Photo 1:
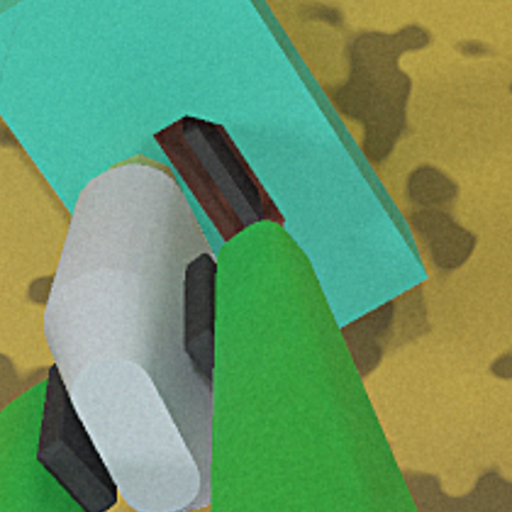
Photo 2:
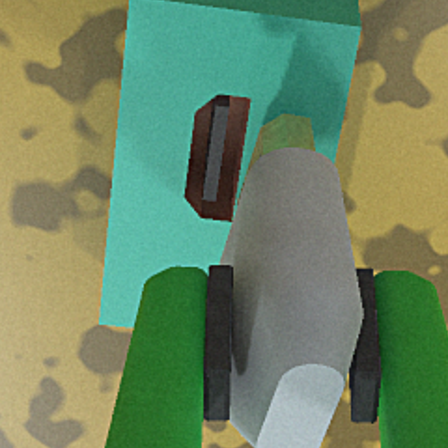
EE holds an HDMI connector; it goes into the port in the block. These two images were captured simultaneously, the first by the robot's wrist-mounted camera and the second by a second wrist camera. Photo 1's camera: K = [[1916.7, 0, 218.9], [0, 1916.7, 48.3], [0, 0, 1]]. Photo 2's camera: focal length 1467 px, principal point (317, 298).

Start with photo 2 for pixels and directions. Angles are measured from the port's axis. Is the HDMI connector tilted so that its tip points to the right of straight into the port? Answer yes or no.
no
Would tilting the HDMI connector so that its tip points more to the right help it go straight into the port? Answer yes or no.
yes
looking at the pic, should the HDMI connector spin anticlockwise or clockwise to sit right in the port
anticlockwise
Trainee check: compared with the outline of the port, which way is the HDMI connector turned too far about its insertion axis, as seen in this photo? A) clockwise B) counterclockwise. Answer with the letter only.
A
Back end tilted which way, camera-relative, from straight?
Away from the camera.
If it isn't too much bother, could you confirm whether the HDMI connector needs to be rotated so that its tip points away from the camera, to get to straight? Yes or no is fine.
Yes
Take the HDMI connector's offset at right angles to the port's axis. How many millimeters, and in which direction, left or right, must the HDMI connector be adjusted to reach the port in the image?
5.5 mm, left
